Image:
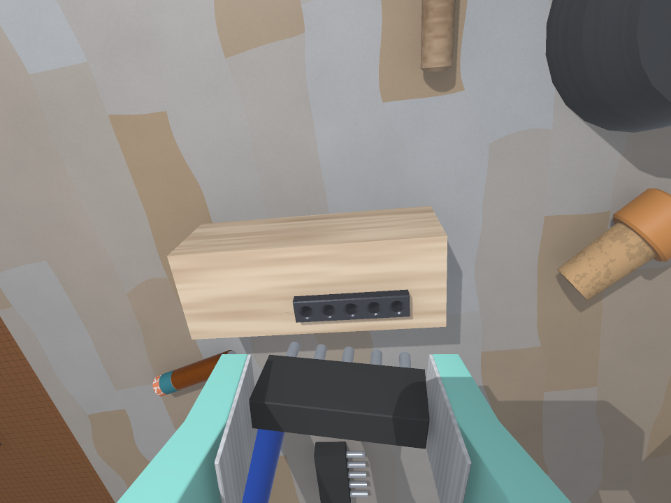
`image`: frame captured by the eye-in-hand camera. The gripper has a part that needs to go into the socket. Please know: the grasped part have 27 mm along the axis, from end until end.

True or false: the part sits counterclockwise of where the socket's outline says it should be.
False.
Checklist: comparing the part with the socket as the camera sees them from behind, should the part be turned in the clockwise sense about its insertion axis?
No
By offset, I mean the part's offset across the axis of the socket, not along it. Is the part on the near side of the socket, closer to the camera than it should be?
Yes
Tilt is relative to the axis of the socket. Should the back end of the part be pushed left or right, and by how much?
Right, 5°
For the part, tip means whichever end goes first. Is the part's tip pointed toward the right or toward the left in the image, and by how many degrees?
Toward the right, 5°
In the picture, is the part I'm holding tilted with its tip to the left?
No
